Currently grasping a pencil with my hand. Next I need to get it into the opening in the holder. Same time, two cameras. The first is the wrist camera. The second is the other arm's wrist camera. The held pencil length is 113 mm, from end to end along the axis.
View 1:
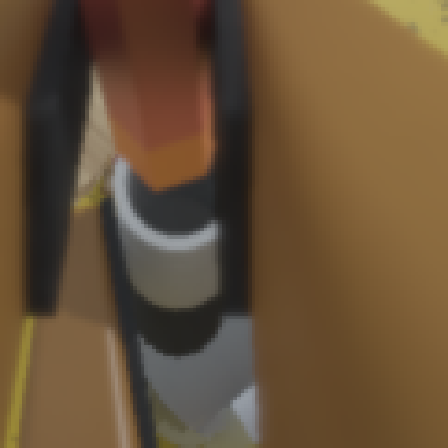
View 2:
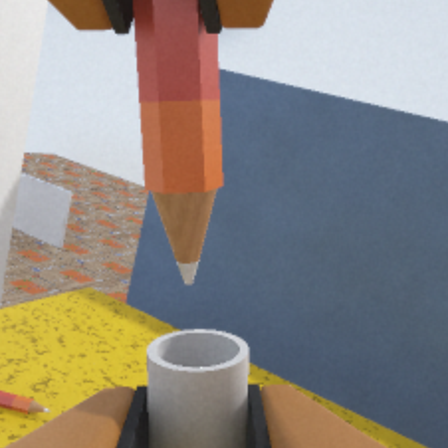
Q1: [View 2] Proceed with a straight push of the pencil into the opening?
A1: Not yet. Tilt the pencil's tail end 2° to the right, pivoting on its leading end. Move the pencil 1 mm to the right and 3 mm further from the camera. Then guide it straight in.
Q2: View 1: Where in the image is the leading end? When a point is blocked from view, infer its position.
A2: [174, 179]
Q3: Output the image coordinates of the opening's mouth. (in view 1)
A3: [178, 179]
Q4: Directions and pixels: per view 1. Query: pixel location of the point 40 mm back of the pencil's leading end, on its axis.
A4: [151, 24]
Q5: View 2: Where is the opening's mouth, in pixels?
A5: [197, 348]
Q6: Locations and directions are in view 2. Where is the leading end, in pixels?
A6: [188, 283]
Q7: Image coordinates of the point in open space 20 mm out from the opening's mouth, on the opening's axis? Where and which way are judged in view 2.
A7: [197, 216]
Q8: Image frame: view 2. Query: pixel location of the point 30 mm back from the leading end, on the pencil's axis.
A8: [177, 60]
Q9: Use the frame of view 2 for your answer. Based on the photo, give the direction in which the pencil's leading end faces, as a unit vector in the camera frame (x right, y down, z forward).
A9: [0.03, 0.98, 0.22]
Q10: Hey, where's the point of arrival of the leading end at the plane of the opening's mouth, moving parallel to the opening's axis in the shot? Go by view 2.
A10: [189, 357]
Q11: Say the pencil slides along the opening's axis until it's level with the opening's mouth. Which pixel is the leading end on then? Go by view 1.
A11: [174, 210]
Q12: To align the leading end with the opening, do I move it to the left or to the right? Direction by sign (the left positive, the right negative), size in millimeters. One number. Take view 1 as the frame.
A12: 0
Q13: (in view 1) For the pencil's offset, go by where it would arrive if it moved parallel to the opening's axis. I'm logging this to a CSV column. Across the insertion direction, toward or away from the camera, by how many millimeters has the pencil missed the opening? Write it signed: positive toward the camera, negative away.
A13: 3
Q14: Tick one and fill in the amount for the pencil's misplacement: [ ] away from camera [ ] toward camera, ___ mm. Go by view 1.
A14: Toward camera, 3 mm
